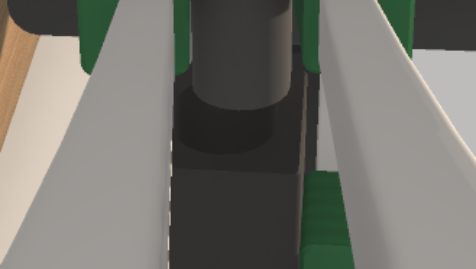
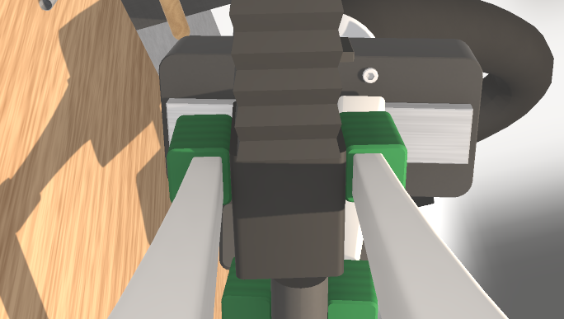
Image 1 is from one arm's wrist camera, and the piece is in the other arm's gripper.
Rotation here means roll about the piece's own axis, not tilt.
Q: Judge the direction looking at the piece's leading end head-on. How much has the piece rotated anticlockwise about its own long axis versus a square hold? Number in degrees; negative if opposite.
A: 0
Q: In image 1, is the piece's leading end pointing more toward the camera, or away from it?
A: Toward
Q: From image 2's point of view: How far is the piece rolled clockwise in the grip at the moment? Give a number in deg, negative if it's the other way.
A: 0
